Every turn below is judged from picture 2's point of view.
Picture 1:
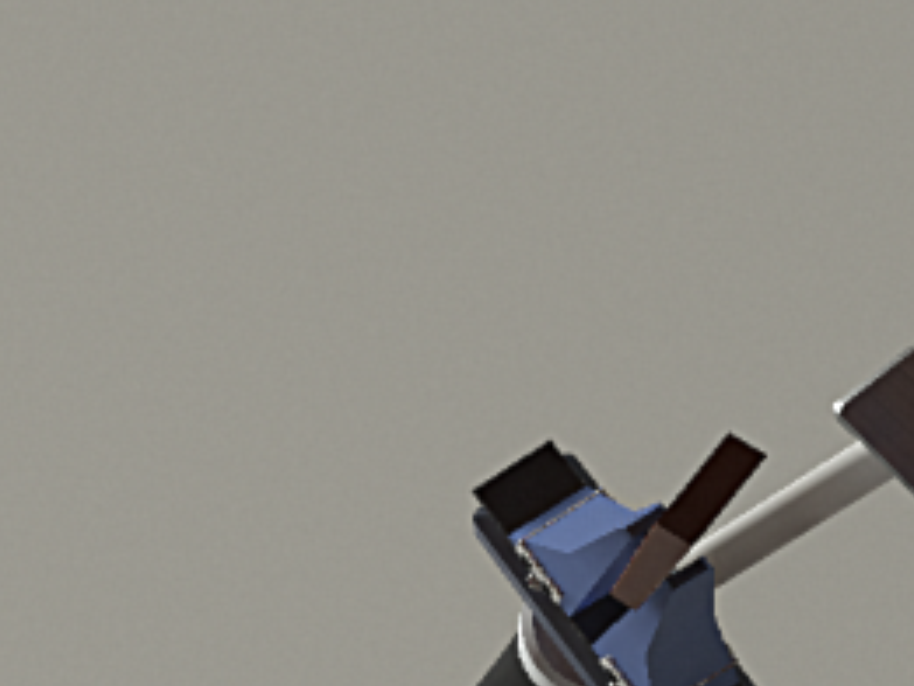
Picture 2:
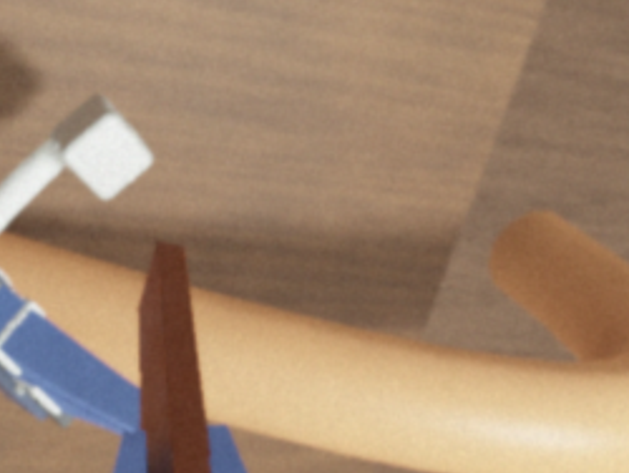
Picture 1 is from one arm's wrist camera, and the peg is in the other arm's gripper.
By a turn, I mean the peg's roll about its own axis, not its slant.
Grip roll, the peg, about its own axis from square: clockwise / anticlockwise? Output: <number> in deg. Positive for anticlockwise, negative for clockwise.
-19
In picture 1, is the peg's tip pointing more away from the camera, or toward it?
Toward
